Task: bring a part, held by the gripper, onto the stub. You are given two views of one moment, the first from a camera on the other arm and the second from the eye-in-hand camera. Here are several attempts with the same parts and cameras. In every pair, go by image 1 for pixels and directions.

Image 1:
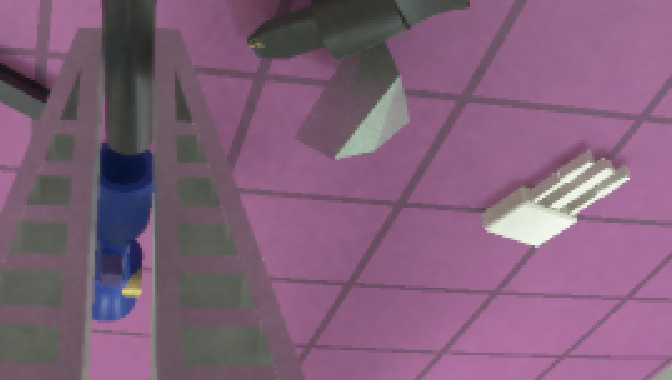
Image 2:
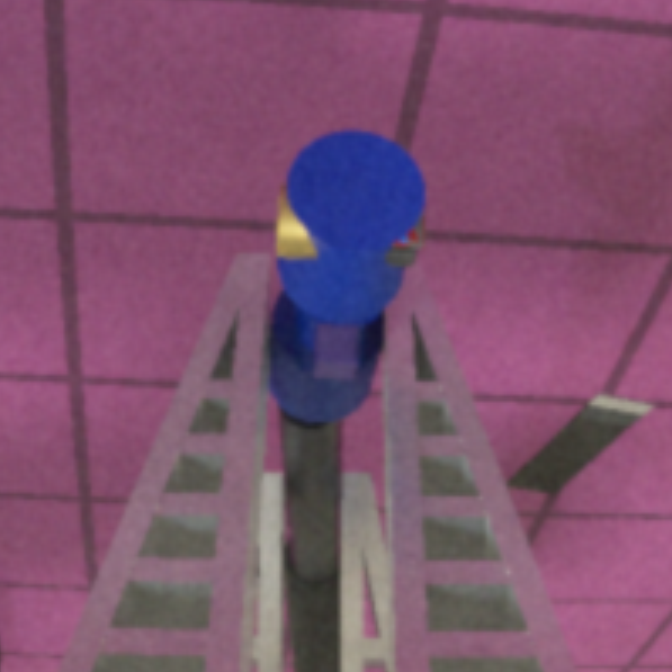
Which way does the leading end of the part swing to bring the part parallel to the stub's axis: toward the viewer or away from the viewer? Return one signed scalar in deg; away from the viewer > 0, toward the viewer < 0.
-4
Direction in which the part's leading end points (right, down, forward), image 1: [0.11, -0.68, -0.72]
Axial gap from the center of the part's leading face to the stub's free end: 8.0 mm

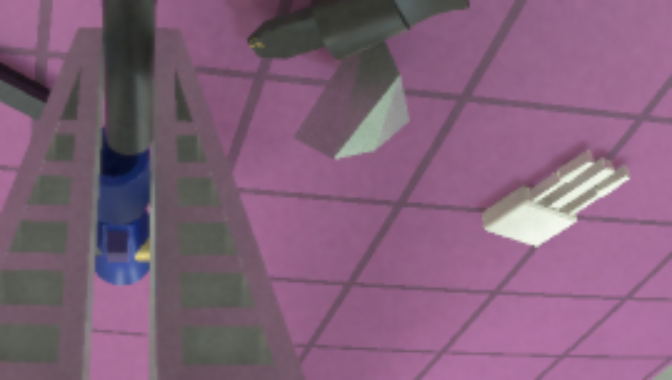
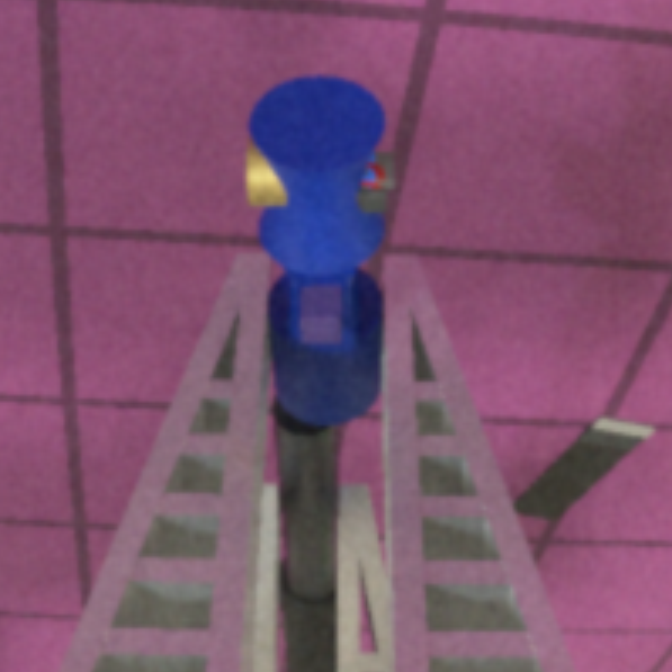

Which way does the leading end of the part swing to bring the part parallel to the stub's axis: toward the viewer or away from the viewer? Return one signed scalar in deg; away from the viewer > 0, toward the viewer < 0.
6
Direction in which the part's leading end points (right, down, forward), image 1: [0.00, -0.55, -0.83]
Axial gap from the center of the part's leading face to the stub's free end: 6.0 mm

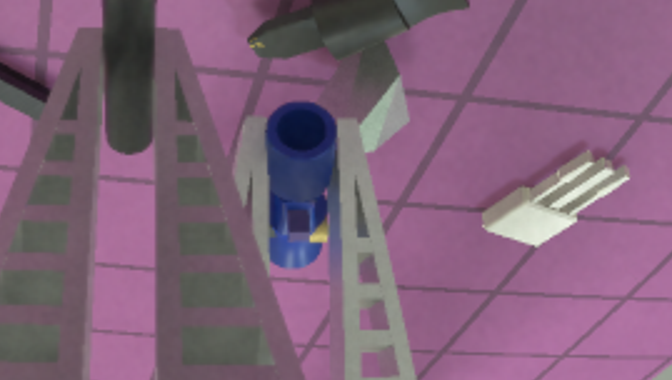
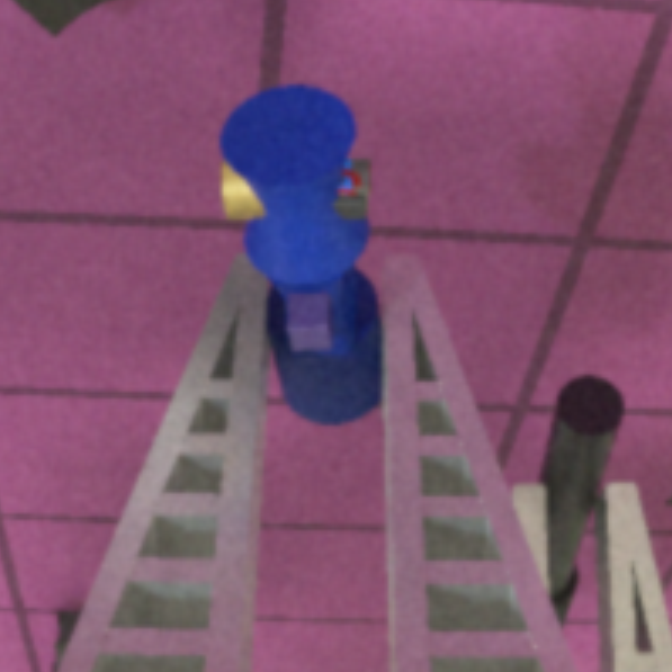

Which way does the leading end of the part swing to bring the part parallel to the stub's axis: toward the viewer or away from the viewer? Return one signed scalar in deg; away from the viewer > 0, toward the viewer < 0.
5
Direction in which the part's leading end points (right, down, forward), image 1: [-0.06, -0.57, -0.82]
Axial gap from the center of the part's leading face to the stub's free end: 1.4 mm
